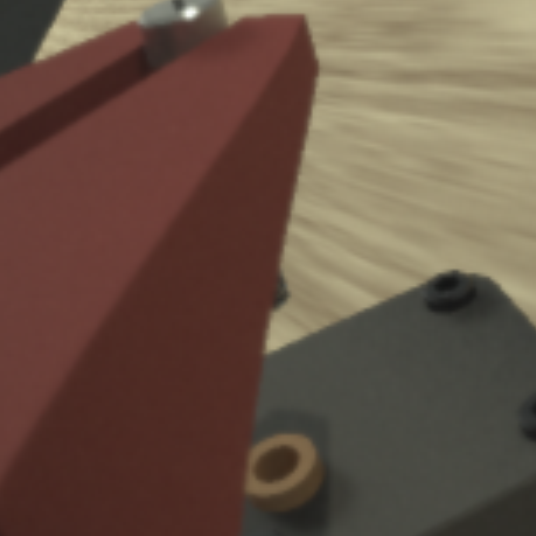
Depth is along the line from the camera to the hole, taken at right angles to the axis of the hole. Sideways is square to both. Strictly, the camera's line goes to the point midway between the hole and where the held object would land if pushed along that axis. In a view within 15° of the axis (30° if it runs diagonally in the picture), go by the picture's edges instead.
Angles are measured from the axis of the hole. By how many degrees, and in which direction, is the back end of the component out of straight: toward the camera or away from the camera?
2°, away from the camera

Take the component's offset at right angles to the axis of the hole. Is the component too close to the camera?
No.

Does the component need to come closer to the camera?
Yes.

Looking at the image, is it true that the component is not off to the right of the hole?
No

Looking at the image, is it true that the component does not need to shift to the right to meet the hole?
Yes

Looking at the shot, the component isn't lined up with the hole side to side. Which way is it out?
Right
